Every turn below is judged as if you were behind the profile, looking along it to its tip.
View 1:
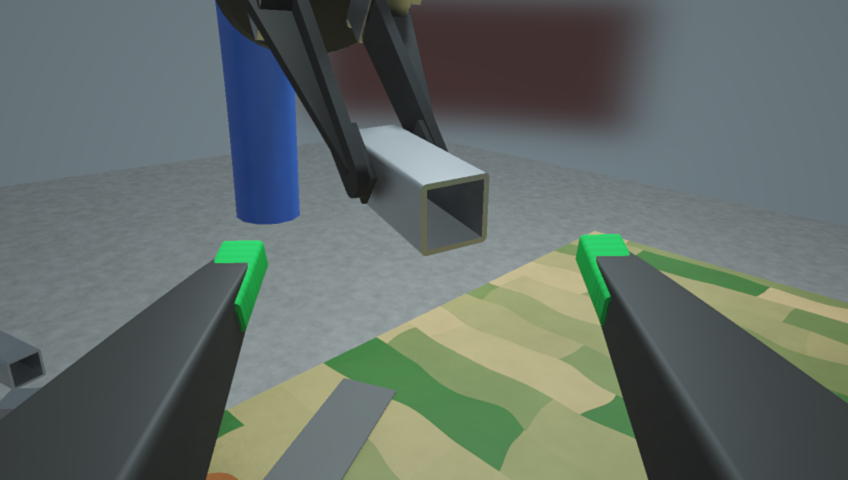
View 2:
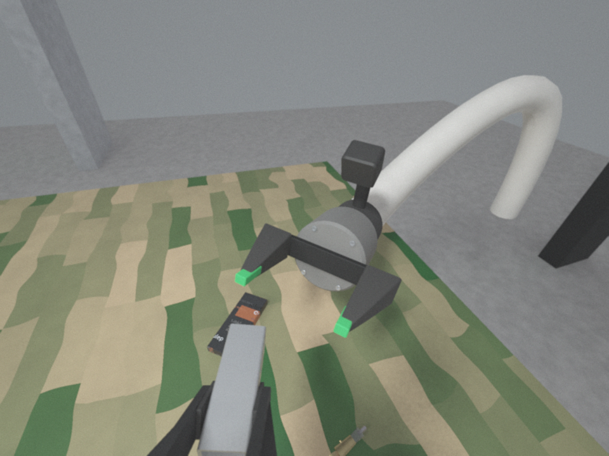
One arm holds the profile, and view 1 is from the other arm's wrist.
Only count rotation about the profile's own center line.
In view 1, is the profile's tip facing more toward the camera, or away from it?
Toward
